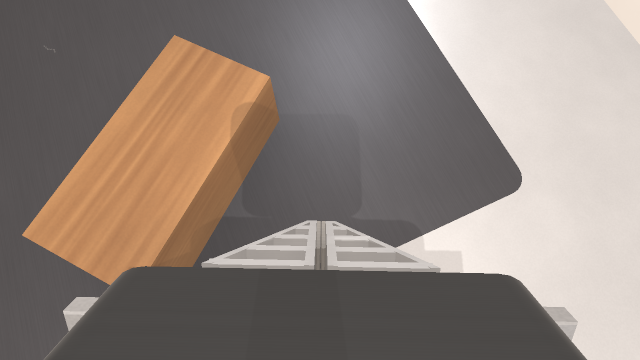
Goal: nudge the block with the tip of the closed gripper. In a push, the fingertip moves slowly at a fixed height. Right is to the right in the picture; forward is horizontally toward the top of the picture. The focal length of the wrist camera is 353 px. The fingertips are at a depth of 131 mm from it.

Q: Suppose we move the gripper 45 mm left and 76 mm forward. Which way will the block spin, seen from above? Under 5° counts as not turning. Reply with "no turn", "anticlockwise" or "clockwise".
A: anticlockwise
